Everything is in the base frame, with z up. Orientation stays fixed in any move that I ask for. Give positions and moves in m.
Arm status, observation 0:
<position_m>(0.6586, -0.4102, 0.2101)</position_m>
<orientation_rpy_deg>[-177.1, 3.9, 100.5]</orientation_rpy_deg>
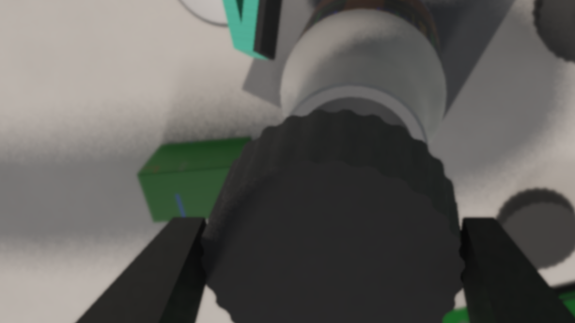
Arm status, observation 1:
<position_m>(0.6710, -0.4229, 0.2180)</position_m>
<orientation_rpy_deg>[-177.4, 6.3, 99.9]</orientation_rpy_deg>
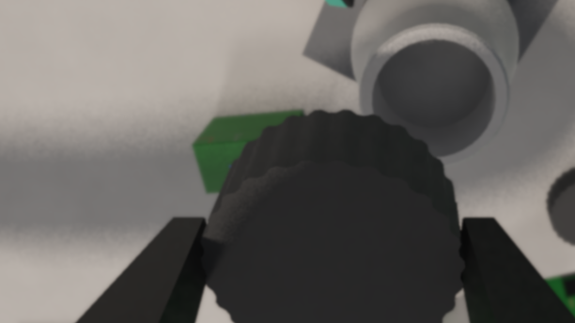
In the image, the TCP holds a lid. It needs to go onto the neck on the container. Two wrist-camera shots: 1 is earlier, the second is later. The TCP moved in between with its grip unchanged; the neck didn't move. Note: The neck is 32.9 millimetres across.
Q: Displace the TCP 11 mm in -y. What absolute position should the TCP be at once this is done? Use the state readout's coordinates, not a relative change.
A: (0.6710, -0.4339, 0.2180)
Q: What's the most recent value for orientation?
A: [-177.4, 6.3, 99.9]
